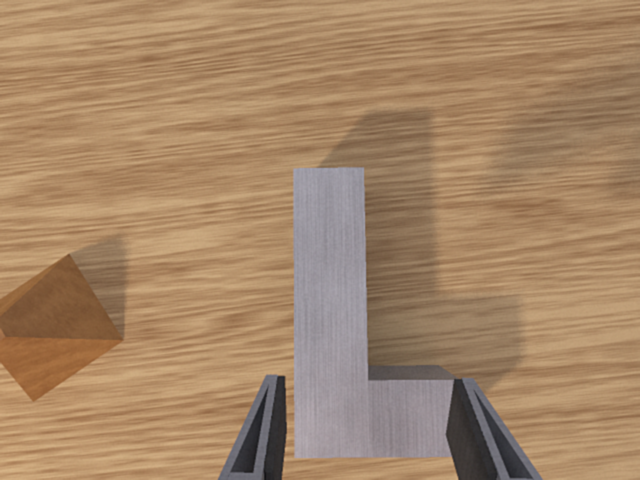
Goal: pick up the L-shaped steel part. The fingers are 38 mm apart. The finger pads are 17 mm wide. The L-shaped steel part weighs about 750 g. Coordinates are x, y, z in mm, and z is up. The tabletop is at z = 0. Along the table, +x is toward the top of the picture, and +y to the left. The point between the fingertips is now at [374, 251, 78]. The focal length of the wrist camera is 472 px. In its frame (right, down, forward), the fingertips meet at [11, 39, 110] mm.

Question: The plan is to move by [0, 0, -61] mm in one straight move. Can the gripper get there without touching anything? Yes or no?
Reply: No

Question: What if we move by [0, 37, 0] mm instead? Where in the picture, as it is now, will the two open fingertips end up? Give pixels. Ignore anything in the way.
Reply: [128, 403] and [290, 406]

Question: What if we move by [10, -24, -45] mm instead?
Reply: [370, 340] and [485, 342]

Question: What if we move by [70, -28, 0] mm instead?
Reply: [402, 114] and [555, 116]

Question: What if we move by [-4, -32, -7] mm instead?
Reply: [417, 414] and [573, 417]

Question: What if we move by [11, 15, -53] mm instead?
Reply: [255, 334] and [364, 336]
